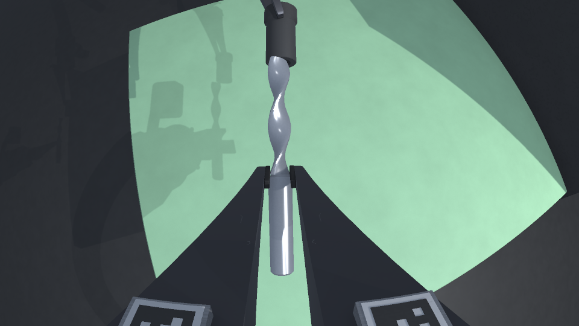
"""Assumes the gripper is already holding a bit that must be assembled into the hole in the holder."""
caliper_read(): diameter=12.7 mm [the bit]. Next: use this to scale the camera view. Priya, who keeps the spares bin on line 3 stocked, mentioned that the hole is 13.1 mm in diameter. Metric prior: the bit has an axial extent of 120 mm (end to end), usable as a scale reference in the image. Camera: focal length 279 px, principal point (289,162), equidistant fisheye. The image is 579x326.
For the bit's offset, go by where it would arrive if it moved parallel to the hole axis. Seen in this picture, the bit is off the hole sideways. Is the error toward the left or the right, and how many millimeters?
Toward the left, 1.4 mm
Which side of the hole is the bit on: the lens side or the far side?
the lens side
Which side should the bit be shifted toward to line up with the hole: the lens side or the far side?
the far side
